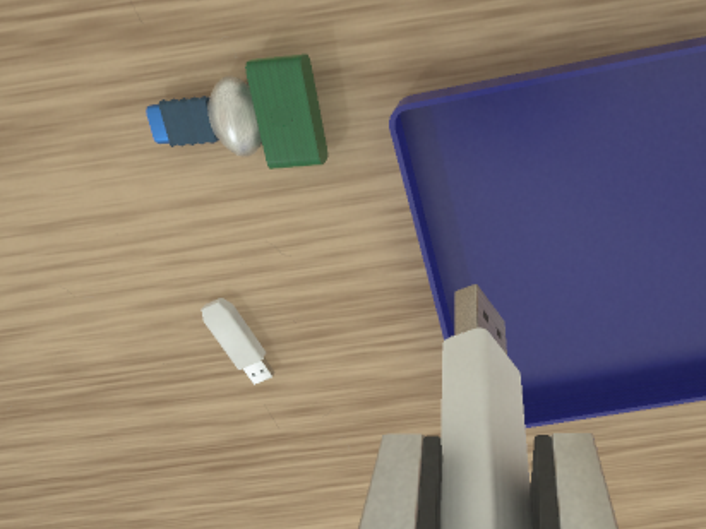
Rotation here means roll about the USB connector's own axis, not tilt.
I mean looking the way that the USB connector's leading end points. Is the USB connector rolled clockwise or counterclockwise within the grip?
Counterclockwise
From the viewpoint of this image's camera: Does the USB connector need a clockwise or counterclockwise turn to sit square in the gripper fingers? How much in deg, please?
26 deg clockwise
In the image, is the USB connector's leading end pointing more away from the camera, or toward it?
Away
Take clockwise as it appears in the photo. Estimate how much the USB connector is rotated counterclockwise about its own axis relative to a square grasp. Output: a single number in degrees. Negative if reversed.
+26
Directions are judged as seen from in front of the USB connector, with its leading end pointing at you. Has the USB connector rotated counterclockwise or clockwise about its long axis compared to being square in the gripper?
Clockwise
